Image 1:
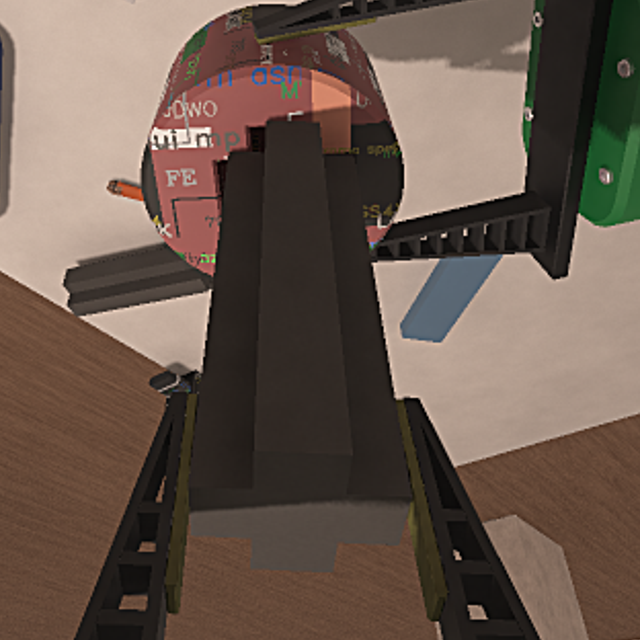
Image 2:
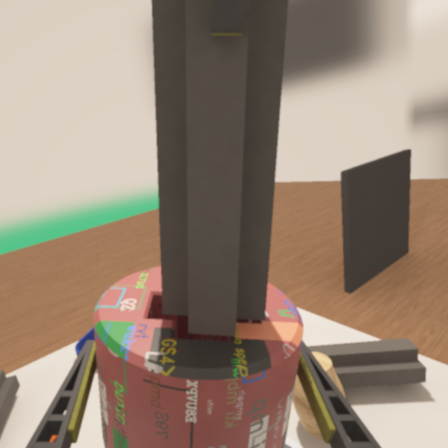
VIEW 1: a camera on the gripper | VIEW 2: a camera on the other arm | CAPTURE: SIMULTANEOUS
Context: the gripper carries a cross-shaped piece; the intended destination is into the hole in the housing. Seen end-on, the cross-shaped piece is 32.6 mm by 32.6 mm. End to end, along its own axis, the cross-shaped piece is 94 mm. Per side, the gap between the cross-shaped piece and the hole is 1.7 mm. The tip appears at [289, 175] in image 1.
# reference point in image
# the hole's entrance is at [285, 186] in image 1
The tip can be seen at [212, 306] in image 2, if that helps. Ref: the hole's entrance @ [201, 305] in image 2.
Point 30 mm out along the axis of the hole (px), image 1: [287, 255]
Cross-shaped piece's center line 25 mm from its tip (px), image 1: [291, 233]
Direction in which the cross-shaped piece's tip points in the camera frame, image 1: [0.04, -0.57, 0.82]
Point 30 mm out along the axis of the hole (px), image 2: [204, 222]
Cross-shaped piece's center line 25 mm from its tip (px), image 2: [214, 236]
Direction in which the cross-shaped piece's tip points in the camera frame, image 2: [0.02, 0.96, 0.28]
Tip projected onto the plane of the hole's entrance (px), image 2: [212, 308]
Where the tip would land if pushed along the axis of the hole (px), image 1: [289, 173]
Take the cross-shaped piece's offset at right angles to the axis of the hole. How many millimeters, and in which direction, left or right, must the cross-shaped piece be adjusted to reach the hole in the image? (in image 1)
1.4 mm, left
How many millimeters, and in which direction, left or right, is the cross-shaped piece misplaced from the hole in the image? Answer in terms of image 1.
1.4 mm, right
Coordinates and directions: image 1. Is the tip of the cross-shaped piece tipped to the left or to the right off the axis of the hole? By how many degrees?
1° right
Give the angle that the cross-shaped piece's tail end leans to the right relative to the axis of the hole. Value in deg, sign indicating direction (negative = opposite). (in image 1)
-1
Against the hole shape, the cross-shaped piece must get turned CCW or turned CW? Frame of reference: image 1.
CCW
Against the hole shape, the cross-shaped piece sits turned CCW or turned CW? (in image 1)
CW
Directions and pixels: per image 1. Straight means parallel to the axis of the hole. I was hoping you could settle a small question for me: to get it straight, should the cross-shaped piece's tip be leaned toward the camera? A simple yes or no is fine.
No
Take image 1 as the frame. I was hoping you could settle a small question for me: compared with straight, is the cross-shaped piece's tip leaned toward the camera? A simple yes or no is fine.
Yes
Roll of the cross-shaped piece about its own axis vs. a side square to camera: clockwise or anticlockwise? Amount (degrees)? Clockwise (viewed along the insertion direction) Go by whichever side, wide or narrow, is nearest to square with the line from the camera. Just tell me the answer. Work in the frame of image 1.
4° clockwise
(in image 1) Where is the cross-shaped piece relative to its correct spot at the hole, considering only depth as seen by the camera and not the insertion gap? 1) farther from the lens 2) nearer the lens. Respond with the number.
2
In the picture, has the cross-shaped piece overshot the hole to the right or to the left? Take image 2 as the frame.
It has overshot to the right.
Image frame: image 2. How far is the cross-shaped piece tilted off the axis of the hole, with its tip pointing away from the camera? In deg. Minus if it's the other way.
-1
